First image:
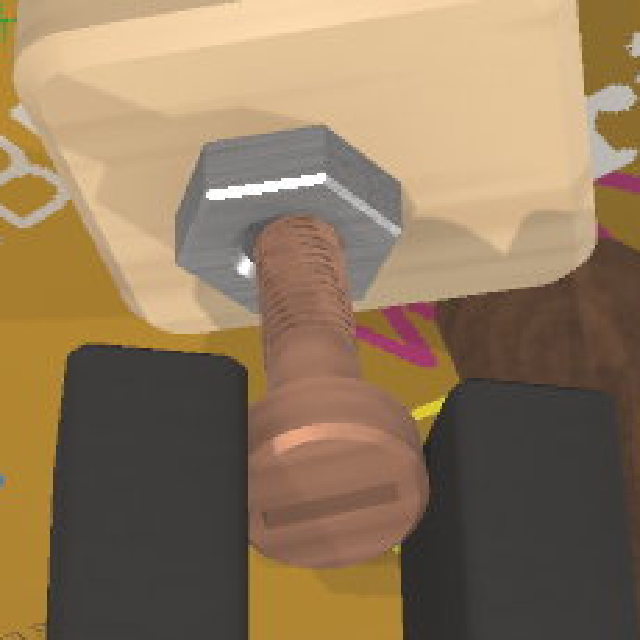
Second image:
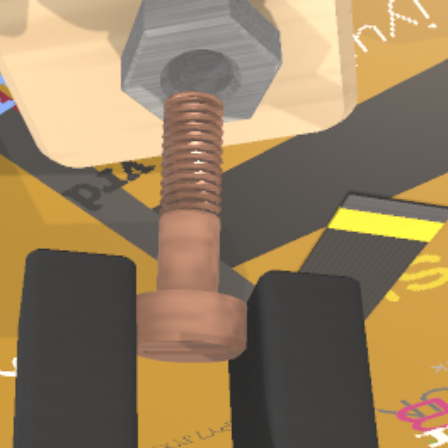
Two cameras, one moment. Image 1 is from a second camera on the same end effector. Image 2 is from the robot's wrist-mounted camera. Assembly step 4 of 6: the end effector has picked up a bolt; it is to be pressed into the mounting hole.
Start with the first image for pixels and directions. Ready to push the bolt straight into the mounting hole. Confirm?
No. Tilt the bolt's back end 3.4° to the left and 17.1° further from the camera, pivoting on its leading end. Move the bolt 1 mm to the left and 2 mm further from the camera. Then slide it straight in.
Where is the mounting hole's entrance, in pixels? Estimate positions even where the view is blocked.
[287, 252]
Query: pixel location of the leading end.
[297, 249]
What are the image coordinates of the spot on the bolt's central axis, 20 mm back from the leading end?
[323, 452]
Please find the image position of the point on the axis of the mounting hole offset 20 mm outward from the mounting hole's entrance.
[293, 513]
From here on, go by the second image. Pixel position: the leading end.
[193, 103]
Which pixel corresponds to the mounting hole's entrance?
[200, 80]
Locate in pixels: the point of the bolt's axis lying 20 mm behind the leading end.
[186, 305]
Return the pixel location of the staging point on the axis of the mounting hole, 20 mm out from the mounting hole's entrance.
[208, 255]
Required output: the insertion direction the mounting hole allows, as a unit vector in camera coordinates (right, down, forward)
[-0.03, -0.91, 0.42]
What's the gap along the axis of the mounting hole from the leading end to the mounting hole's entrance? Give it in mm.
1 mm
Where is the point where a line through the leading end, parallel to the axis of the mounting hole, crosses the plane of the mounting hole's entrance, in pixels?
[193, 93]
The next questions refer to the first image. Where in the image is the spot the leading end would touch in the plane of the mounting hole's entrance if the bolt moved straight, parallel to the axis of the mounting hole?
[297, 234]
